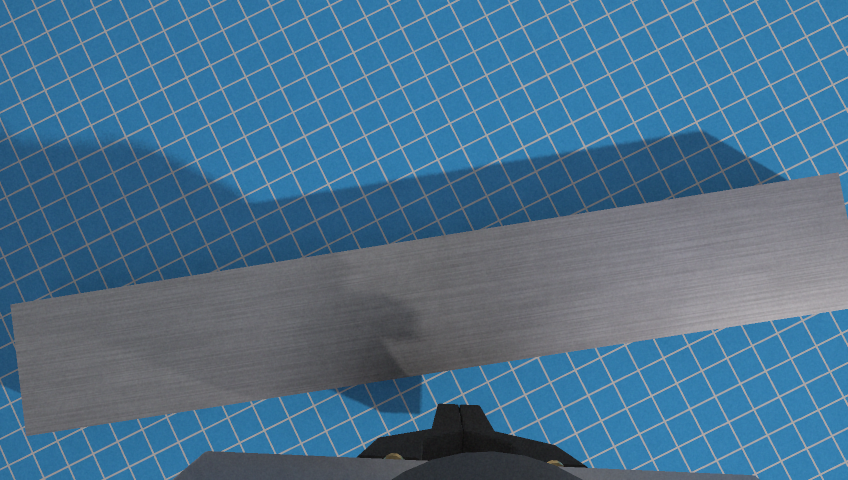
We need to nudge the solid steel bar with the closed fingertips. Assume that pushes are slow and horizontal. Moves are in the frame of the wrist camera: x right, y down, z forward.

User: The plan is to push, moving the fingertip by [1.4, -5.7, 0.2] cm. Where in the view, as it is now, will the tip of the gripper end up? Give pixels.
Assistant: [501, 255]

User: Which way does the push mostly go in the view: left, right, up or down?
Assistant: up

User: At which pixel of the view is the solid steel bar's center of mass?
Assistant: [429, 302]

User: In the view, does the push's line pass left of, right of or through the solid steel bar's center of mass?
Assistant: Right of it

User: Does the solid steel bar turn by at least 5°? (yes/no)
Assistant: yes

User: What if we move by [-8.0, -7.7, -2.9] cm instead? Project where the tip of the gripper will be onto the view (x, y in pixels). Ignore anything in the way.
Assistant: [163, 181]

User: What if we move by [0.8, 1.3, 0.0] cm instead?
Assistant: [482, 469]
